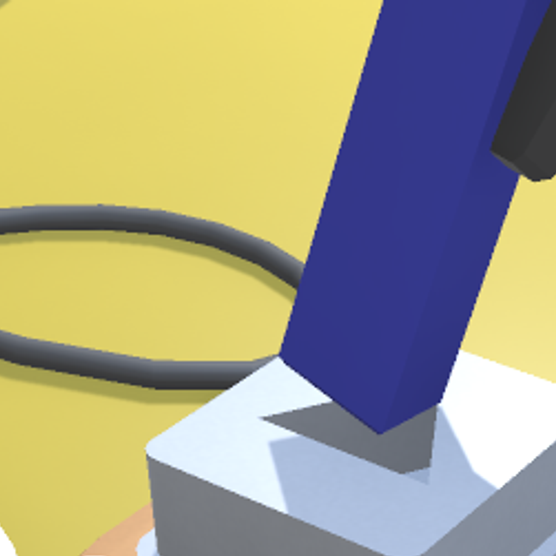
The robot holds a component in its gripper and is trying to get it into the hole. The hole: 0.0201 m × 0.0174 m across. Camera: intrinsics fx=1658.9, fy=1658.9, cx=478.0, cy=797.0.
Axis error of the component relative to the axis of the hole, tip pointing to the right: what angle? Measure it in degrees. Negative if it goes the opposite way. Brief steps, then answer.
Tip at (366, 401)
30 mm back along its center line: (469, 83)
If it were straight, that would be at (363, 83)
The difference has a component of 108.6 px to the right
At about 11.7 px/mm, that's 108.6 / 11.7 = 9.3 mm
Its top leans asin(9.3 / 30) = 18° that way, so its tip points to the left
=> -18
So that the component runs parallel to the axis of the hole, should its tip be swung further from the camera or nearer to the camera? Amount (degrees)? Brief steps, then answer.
If it were straight, the component would be seen about 60° from end-on
It's seen about 73° from end-on
Its top leans 73 - 60 = 13° further from the camera, so its tip points nearer to the camera
=> 13° further
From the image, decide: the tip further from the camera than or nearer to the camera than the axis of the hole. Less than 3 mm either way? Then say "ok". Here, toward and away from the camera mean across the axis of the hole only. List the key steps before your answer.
Tip at (366, 401), hole at (375, 424)
Gap along the axis ≈ 3.4 mm
Pushed straight in, it lands at (366, 432)
Its miss has a component of 8.0 px nearer to the camera
Scale that way ≈ 5.44 px/mm
Offset = 8.0 / 5.44 = 1.5 mm
=> ok
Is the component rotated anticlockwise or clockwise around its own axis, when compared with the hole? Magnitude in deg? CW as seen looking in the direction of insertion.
19° clockwise
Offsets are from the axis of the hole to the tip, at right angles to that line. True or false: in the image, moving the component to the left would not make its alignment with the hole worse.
False
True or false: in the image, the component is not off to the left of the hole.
False
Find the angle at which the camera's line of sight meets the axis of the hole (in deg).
59
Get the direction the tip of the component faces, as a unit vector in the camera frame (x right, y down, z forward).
[-0.33, 0.82, 0.47]
